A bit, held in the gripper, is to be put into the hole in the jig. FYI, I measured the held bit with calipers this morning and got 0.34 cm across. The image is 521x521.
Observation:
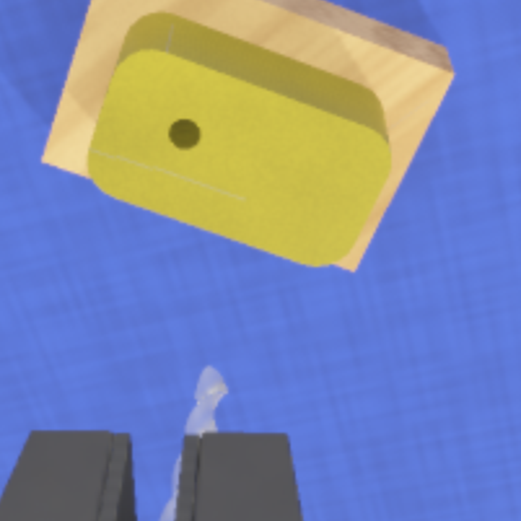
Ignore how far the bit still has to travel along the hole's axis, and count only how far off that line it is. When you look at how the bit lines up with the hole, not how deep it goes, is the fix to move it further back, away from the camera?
Yes
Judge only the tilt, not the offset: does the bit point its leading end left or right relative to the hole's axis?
right
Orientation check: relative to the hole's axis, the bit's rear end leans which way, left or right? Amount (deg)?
5 degrees left
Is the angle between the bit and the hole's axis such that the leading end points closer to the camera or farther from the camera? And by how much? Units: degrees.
4 degrees farther
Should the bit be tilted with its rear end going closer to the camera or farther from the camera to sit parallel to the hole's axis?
farther
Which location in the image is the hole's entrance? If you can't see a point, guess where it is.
(184, 134)
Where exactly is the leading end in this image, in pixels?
(215, 378)
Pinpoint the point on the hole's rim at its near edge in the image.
(186, 119)
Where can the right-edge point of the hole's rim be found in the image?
(200, 136)
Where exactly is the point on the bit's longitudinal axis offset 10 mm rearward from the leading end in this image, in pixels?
(203, 425)
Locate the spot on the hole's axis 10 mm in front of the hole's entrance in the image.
(180, 161)
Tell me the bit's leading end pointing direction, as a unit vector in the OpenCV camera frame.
[0.16, -0.52, 0.84]
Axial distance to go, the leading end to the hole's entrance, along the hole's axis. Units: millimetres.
67 mm
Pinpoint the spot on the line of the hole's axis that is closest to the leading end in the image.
(145, 376)
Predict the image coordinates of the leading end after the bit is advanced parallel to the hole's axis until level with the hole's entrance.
(234, 134)
